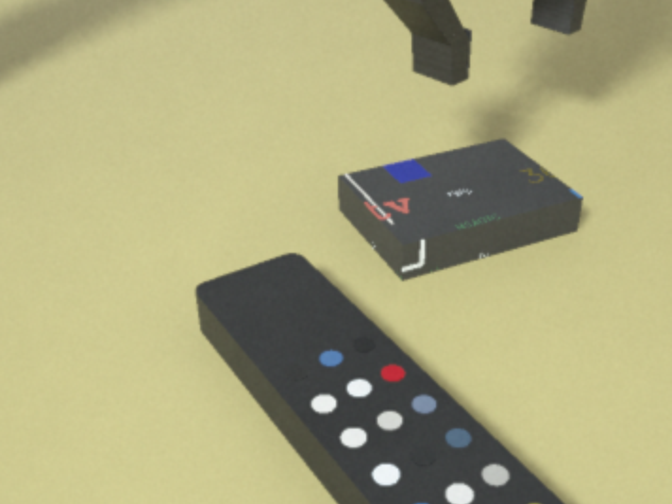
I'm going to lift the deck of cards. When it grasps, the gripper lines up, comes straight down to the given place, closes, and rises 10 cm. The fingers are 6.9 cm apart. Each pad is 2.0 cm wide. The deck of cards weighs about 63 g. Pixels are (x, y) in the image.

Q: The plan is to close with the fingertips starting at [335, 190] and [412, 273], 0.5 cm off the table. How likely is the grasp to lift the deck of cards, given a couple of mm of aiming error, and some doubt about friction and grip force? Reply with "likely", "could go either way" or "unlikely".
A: likely
